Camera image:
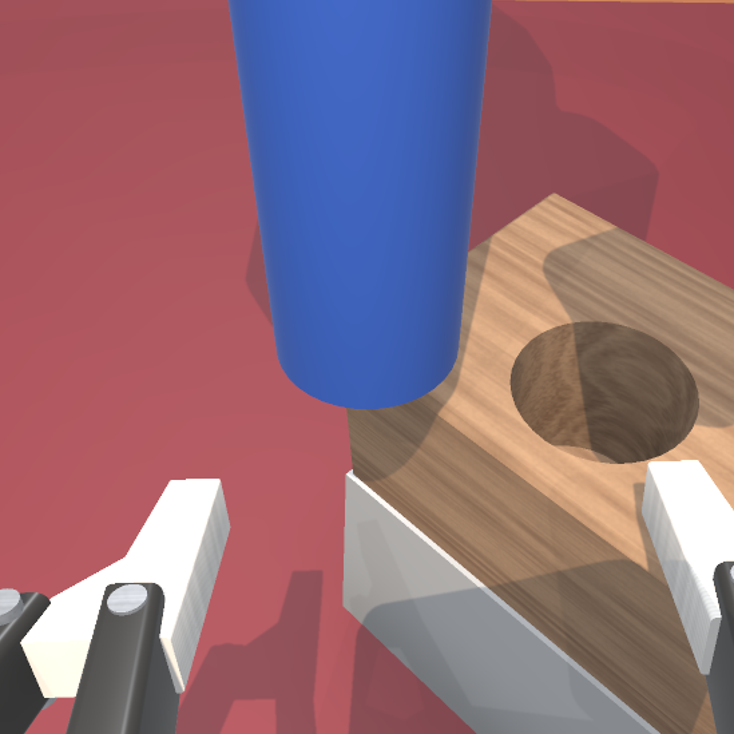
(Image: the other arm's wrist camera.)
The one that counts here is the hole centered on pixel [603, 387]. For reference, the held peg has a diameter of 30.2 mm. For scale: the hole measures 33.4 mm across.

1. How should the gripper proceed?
Shift the held peg 41.0 mm right and 6.1 mm farther from the camera. Then guide it straight in.

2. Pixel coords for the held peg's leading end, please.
(368, 340)

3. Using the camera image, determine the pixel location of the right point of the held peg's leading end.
(458, 351)

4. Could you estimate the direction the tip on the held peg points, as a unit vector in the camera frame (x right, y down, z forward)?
[-0.04, 0.66, 0.75]

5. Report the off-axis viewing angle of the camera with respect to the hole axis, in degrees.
42°

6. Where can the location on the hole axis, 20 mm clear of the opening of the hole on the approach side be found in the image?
(625, 305)

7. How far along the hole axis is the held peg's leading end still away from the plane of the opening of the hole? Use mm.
12.6 mm

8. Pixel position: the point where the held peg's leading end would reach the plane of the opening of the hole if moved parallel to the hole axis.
(371, 389)

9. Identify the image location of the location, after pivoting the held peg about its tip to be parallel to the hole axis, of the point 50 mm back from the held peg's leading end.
(349, 48)
